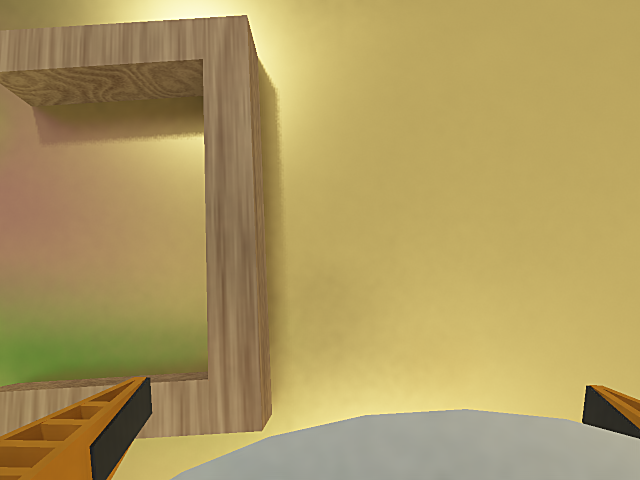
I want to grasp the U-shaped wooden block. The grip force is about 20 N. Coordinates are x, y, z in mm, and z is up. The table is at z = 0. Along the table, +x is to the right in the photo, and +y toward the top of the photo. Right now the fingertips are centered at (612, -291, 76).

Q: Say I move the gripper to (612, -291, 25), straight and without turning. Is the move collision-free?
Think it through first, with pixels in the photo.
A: Path of the gripper's tip: (365, 399) to (353, 375)
Height above the table: 76 mm to 25 mm
After 46 mm, a finger hits the U-shaped wooden block at (193, 387).
Answer: No.

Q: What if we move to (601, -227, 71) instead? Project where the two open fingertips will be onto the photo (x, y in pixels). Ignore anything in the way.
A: (134, 158) and (512, 162)

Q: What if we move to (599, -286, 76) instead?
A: (100, 373) and (527, 381)

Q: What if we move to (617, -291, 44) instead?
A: (206, 379) and (543, 385)

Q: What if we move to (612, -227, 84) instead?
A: (156, 140) and (576, 144)

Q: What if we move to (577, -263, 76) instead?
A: (24, 282) and (435, 288)
